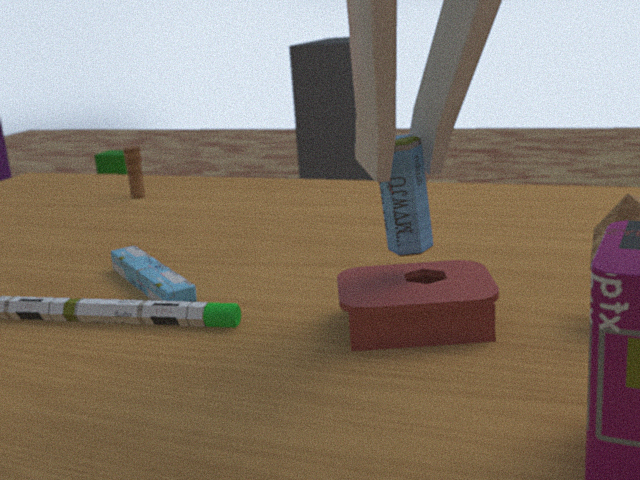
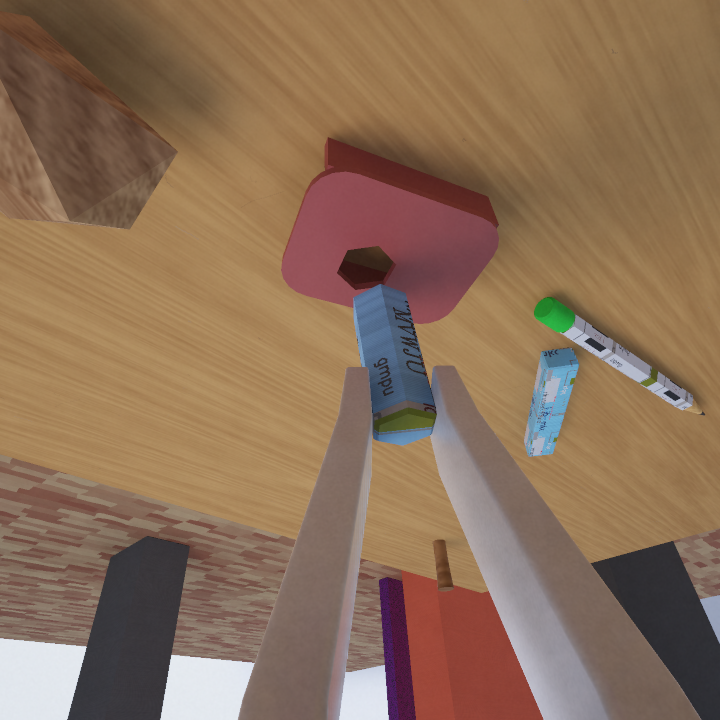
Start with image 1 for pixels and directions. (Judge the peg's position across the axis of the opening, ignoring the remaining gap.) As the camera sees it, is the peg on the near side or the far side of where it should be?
the far side
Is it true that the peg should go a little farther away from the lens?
No
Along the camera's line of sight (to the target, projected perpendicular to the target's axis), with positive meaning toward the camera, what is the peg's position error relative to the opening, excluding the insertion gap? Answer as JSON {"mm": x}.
{"mm": -3}
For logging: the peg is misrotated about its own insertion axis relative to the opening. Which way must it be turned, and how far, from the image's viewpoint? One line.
clockwise 22 degrees
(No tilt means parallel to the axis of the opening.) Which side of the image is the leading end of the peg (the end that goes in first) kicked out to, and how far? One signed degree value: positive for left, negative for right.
-5°
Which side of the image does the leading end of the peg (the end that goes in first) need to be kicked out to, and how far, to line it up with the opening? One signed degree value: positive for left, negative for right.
5°
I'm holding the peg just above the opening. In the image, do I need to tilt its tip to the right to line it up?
No
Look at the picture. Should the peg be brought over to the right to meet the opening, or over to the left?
right
